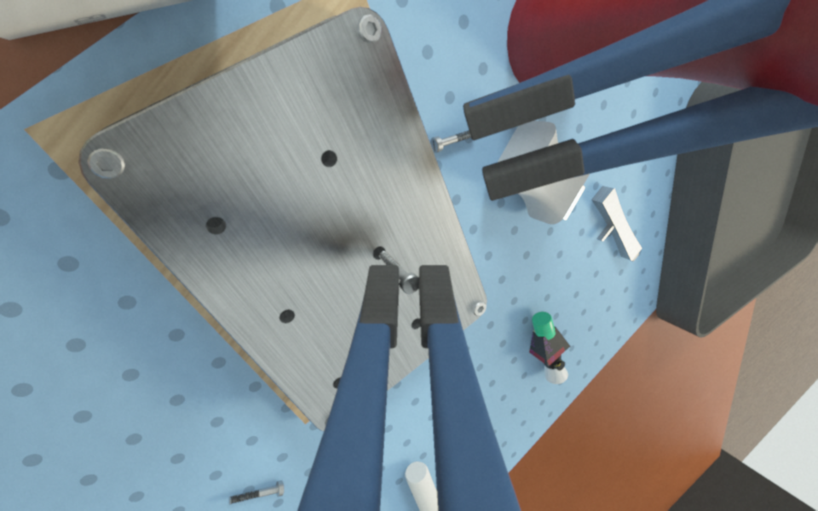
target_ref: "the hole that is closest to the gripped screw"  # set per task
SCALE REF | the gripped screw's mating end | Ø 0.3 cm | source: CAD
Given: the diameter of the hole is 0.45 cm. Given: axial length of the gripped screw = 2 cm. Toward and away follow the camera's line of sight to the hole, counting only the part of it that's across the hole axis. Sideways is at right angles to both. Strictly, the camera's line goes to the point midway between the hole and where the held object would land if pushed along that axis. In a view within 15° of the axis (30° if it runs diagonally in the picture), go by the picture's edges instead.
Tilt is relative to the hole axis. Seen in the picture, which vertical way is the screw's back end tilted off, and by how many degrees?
Down, 5°

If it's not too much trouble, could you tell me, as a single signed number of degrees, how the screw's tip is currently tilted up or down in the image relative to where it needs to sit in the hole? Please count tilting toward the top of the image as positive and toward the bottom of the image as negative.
+5°

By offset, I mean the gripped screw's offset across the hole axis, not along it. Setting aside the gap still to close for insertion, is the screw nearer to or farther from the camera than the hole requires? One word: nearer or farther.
farther

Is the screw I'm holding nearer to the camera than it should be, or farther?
It's farther than it should be.

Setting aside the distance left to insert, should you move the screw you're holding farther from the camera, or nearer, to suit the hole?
Nearer
